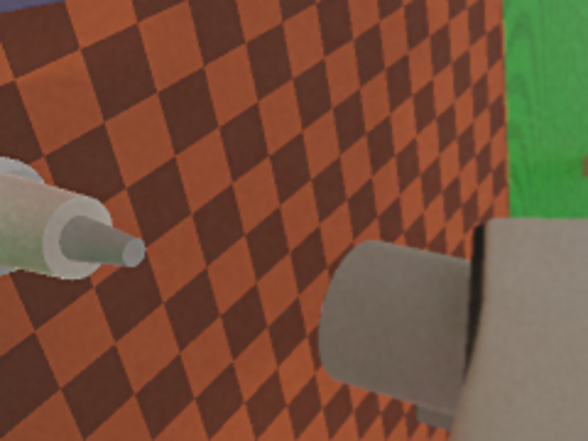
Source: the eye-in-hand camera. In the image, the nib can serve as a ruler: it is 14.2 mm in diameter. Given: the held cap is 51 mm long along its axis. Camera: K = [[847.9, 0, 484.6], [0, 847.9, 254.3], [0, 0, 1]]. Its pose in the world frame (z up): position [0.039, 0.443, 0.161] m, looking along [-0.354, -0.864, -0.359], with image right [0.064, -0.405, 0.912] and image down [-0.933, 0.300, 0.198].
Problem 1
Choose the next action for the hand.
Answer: It's lined up and straight, so push it straight on.
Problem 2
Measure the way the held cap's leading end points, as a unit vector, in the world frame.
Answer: [0.00, 0.00, -1.00]
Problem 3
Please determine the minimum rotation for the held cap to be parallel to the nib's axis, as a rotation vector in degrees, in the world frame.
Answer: [0, 0, 0]
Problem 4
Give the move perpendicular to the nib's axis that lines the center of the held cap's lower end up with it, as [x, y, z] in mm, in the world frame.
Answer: [0.0, 0.0, 0.0]
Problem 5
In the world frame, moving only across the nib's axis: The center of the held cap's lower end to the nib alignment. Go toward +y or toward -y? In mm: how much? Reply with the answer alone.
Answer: 0.0 mm
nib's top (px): [134, 252]
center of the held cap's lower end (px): [358, 310]
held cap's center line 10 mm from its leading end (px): [427, 328]
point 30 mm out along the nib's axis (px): [307, 297]
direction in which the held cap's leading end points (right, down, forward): [-0.91, -0.20, 0.36]
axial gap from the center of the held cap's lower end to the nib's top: 37.9 mm
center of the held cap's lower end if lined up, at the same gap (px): [358, 310]
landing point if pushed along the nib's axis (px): [134, 252]
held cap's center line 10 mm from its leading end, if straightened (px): [427, 328]
